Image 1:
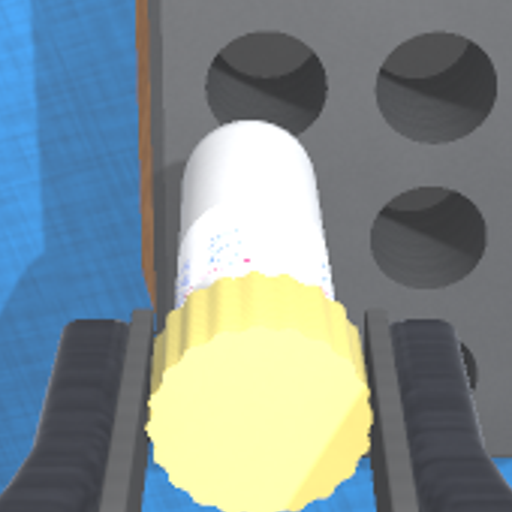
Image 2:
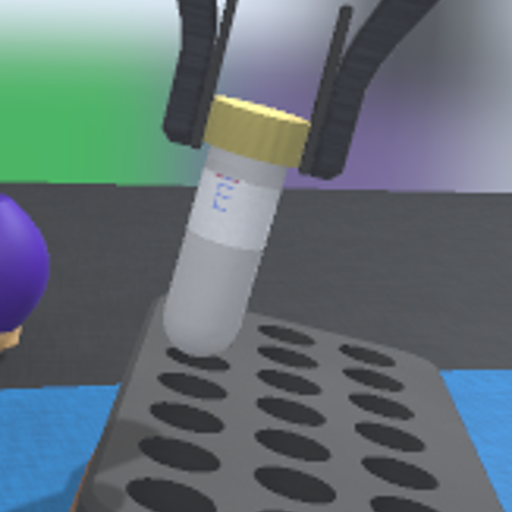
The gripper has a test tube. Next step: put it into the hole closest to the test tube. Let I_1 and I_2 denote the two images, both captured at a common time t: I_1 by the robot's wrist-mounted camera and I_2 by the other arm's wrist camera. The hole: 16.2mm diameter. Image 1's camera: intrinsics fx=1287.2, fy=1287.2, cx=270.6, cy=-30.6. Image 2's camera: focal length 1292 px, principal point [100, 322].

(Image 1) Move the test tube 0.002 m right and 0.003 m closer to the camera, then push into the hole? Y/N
Yes. It's already straight, so go ahead.
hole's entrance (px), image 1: [266, 88]
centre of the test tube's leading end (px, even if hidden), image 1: [247, 157]
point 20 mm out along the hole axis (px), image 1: [267, 157]
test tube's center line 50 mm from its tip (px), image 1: [260, 422]
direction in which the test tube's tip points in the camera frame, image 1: [-0.04, -0.32, 0.95]
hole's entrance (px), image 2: [186, 417]
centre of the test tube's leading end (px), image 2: [191, 353]
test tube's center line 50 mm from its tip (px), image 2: [262, 111]
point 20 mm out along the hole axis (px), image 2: [210, 326]
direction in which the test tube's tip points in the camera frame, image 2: [-0.25, 0.93, 0.26]
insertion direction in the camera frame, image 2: [-0.22, 0.94, 0.26]
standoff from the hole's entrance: 0.014 m
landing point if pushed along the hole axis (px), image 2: [174, 418]
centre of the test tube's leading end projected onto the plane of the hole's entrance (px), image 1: [248, 108]
